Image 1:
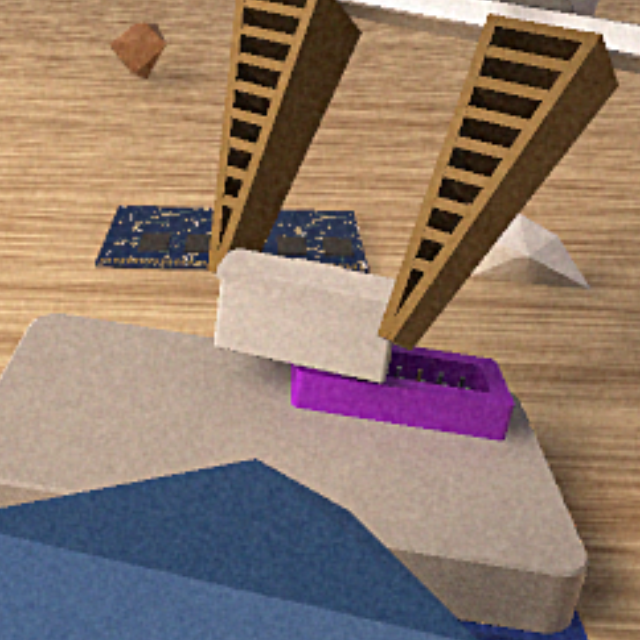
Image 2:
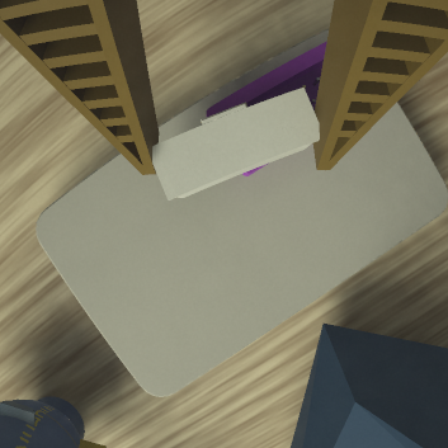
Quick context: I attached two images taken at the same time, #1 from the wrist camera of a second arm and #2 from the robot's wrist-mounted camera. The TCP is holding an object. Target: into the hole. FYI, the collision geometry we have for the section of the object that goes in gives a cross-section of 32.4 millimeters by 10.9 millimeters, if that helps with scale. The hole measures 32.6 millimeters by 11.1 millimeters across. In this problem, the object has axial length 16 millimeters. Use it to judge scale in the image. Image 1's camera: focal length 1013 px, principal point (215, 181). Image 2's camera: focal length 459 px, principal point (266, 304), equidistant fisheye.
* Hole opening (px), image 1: (401, 365)
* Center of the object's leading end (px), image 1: (301, 352)
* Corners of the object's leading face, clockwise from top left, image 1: (226, 323), (390, 358), (384, 384), (212, 347)
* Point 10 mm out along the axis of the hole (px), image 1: (411, 318)
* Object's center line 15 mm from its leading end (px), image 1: (312, 280)
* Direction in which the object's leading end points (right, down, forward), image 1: [-0.10, 0.95, 0.31]
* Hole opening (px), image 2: (296, 99)
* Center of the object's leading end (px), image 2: (235, 151)
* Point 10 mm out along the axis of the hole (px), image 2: (303, 88)
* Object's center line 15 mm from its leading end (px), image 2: (236, 142)
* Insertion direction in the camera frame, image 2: [-0.11, -0.18, 0.98]
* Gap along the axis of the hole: 0.8 mm
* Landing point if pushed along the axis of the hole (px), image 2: (235, 152)
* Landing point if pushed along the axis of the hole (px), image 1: (301, 356)
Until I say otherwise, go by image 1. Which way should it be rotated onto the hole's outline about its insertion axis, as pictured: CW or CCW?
CCW
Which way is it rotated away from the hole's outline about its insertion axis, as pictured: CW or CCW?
CW
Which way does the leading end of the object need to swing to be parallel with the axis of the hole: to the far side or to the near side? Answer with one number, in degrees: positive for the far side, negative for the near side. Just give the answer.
-1
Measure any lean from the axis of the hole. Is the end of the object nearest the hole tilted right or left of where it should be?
right
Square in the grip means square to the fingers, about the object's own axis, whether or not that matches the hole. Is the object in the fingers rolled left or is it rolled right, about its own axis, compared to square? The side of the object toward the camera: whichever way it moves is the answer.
Right
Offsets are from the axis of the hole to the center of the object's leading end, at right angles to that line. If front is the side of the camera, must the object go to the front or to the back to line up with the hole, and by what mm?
To the back, 6.1 mm.
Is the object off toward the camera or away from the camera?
toward the camera
